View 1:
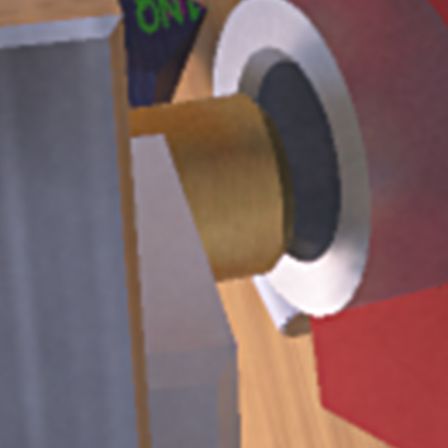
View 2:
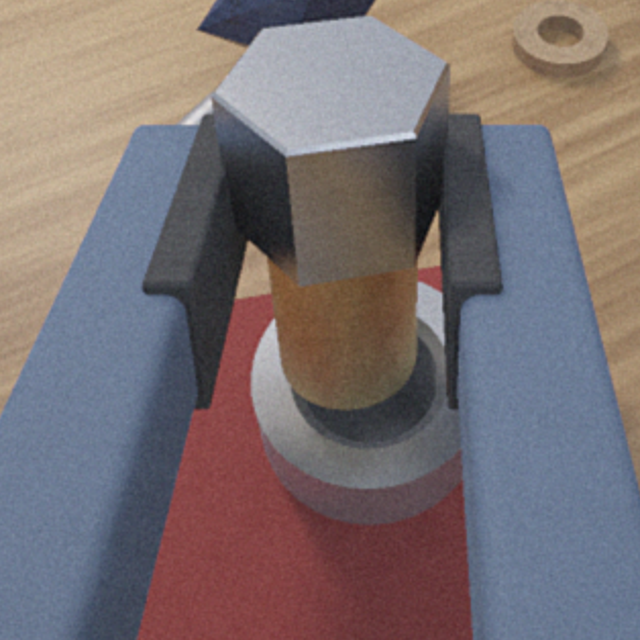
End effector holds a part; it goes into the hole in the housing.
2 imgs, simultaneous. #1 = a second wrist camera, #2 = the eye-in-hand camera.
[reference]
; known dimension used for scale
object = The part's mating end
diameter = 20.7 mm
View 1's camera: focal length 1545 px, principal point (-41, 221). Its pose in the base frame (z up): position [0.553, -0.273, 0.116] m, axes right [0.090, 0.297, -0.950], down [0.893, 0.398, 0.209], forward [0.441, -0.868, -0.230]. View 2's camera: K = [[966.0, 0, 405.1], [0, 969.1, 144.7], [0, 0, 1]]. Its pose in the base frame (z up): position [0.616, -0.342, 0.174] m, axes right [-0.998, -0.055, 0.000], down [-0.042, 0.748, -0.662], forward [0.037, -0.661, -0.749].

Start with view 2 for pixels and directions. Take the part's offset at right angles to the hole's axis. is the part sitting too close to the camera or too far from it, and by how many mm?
too far from the camera, 1.7 mm
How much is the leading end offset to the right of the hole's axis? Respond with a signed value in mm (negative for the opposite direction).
-3.1
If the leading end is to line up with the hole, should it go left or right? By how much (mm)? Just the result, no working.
right, 3.1 mm
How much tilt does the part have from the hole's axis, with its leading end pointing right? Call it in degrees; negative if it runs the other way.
-1
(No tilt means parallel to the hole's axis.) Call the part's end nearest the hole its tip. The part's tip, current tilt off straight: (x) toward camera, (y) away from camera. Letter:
x
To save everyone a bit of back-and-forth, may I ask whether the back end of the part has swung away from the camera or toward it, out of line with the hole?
Away
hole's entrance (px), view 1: (284, 156)
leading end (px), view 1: (268, 181)
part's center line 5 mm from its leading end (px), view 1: (225, 188)
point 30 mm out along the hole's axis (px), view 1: (31, 212)
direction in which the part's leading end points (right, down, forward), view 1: [0.98, -0.15, 0.10]
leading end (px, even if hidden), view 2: (348, 359)
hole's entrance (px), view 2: (370, 372)
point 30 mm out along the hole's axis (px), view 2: (363, 259)
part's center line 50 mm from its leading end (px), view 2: (334, 99)
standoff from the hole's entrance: 1.4 mm
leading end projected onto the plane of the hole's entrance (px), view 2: (349, 363)
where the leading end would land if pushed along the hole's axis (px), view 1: (279, 178)
